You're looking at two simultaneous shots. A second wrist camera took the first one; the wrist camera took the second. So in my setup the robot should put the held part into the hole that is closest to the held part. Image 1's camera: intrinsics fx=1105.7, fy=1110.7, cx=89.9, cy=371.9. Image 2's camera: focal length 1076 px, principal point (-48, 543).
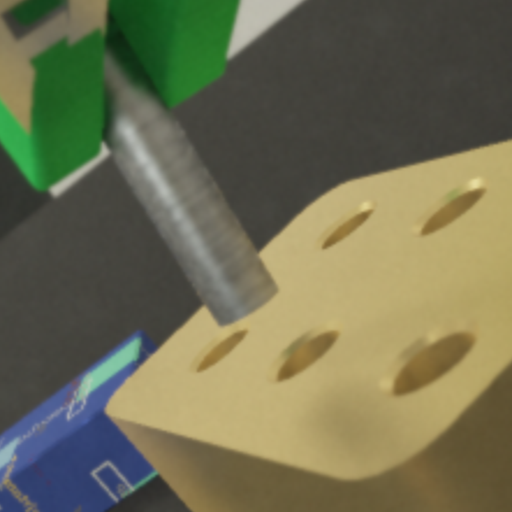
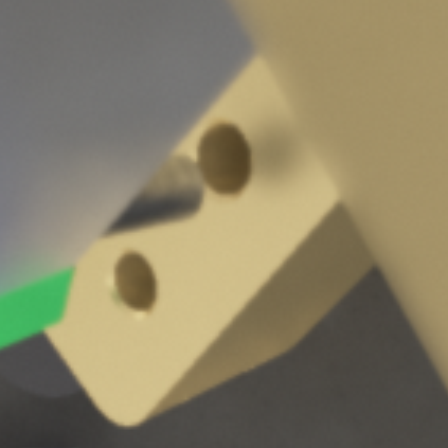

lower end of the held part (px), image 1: (248, 307)
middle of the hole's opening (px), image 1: (303, 351)
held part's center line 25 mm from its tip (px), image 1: (117, 95)
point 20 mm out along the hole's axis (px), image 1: (184, 203)
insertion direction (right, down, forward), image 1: [0.64, 0.74, 0.21]
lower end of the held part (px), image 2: (182, 187)
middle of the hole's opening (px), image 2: (219, 161)
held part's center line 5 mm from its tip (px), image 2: (147, 194)
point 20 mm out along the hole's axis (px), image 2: (93, 204)
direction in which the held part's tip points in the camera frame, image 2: [0.86, -0.29, 0.41]
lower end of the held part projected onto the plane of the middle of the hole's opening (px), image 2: (227, 171)
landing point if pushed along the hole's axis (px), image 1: (293, 362)

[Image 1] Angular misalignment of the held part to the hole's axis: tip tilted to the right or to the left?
left

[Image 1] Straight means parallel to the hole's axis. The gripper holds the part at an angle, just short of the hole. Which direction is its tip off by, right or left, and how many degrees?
Left, 7.2 degrees

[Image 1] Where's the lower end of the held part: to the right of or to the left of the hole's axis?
left

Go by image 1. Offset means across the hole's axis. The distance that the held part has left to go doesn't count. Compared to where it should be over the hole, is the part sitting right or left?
left

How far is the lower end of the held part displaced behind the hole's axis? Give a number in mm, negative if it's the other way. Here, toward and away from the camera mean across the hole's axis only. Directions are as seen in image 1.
-0.6

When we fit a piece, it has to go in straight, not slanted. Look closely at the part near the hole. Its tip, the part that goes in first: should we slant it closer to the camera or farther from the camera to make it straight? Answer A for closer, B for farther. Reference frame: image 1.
B

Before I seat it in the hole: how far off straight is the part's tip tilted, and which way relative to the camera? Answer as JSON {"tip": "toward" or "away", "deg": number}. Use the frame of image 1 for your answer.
{"tip": "toward", "deg": 3.8}

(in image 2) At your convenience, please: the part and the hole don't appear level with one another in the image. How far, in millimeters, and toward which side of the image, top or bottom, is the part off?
Toward the bottom, 1.4 mm

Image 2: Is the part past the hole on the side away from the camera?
No

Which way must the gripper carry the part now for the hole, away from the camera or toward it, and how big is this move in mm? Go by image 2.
Away from the camera, 0.9 mm.
